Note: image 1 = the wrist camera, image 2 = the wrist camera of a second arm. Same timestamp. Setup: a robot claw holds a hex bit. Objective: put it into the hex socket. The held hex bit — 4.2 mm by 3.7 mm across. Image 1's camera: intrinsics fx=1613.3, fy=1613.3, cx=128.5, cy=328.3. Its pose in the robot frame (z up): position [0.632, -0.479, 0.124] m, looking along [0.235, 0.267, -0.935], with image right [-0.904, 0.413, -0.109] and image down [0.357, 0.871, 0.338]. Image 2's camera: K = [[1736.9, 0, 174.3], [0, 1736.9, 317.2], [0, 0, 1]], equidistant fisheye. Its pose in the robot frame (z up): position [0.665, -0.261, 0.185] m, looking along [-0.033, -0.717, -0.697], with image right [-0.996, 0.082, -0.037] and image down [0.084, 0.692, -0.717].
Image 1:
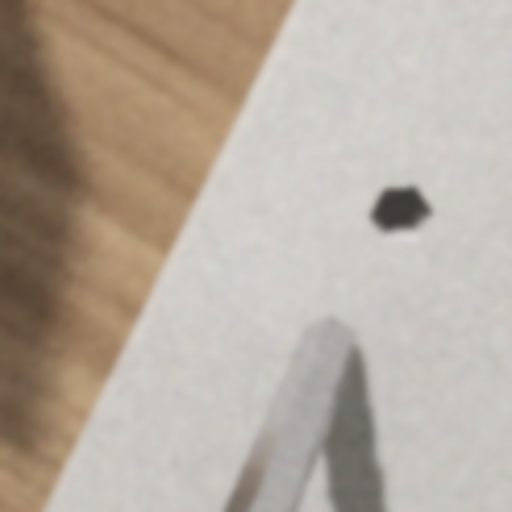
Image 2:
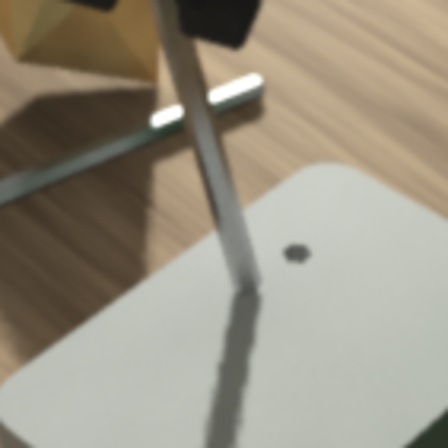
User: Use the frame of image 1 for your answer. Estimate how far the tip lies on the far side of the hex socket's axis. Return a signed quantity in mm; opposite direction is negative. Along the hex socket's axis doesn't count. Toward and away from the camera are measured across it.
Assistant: 8.7
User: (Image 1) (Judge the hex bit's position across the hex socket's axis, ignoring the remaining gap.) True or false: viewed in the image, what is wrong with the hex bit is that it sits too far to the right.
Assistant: False
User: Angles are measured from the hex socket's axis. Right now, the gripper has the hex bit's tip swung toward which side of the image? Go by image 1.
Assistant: Right
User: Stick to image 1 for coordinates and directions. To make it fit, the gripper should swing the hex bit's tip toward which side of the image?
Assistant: Left
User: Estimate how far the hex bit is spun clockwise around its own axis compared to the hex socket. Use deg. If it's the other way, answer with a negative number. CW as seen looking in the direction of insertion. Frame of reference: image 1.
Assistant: -24
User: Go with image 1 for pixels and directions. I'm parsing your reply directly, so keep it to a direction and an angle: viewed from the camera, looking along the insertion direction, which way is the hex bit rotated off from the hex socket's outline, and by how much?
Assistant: counterclockwise 24°
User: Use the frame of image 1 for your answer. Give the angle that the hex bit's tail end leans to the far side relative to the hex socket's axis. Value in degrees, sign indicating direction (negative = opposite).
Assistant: 4
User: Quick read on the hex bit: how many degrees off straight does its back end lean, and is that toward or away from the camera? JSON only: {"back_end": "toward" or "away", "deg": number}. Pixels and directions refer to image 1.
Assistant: {"back_end": "away", "deg": 4}
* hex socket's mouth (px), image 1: (401, 214)
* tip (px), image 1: (330, 339)
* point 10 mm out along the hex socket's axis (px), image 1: (408, 256)
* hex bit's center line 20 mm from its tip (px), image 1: (275, 476)
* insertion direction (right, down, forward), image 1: [0.11, -0.34, 0.93]
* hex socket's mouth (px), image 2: (297, 253)
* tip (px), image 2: (248, 286)
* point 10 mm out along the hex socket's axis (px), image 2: (297, 201)
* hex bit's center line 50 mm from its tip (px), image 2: (168, 9)
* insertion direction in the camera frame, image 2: [0.04, 0.72, 0.70]
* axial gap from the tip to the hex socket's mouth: 0.5 mm
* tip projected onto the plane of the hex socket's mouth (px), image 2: (248, 288)
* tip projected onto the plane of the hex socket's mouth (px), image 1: (330, 337)
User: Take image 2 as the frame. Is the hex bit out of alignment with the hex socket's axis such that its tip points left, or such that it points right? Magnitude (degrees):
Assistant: right, 11°
